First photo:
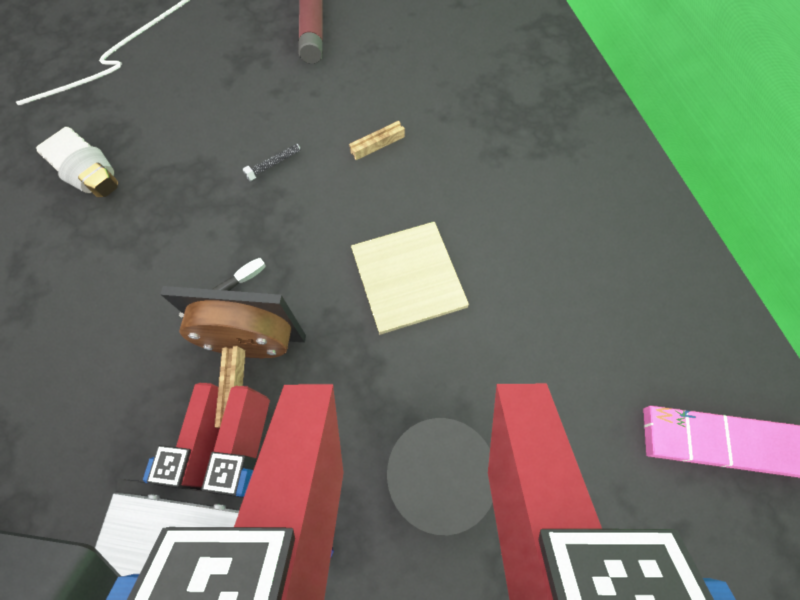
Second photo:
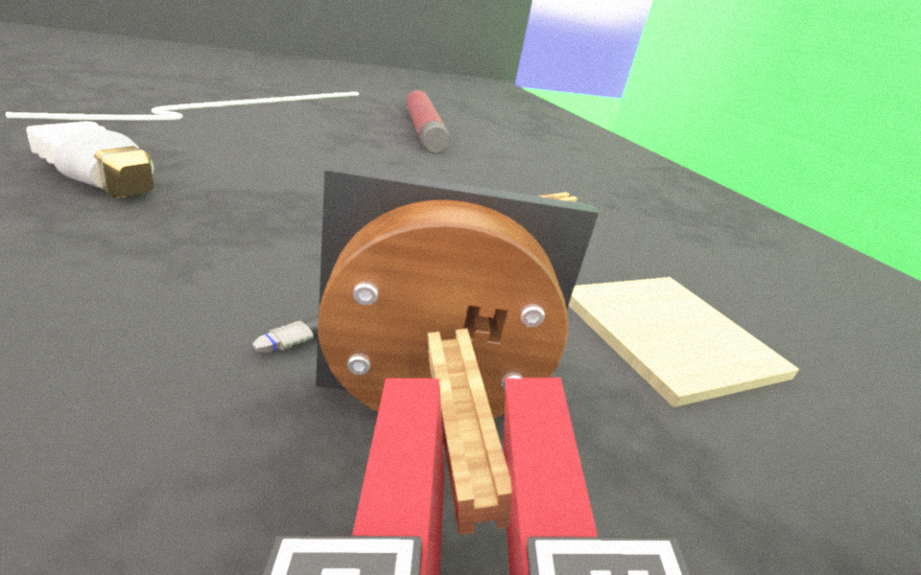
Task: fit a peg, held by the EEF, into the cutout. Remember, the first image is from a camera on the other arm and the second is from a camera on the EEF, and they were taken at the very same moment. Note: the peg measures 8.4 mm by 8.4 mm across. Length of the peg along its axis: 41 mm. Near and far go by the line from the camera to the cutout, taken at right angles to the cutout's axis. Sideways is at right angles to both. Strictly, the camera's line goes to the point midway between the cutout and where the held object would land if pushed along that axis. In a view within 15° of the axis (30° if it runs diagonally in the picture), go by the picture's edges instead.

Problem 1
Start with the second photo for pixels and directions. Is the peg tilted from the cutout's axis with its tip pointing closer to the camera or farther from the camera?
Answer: Closer

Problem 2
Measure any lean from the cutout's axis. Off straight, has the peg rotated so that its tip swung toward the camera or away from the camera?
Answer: Toward the camera
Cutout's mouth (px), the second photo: (484, 325)
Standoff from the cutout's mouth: 4 mm
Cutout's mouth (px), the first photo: (246, 341)
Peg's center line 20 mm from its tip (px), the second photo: (463, 414)

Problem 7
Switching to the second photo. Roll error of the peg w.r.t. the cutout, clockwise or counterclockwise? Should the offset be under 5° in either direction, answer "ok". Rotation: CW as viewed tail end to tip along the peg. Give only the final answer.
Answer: Counterclockwise

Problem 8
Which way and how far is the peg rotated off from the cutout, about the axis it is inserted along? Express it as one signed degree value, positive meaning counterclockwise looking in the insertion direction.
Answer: +11°
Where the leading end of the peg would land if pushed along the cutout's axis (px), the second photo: (448, 336)
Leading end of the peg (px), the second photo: (448, 346)
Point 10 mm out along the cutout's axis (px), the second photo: (487, 353)

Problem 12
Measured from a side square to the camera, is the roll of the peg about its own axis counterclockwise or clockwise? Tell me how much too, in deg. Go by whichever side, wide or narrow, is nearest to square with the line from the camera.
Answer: 8° clockwise

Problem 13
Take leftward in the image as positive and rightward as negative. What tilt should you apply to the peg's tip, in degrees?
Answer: -8°

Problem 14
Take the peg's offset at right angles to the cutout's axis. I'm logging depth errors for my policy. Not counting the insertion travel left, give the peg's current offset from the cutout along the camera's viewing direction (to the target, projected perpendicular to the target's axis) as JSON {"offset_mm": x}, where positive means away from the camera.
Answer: {"offset_mm": 3}

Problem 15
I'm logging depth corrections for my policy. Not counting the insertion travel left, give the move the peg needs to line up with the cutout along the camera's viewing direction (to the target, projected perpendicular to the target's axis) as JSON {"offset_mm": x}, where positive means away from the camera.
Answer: {"offset_mm": -3}
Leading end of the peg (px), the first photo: (234, 349)
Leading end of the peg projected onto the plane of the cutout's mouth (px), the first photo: (235, 342)
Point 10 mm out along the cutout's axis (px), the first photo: (242, 359)
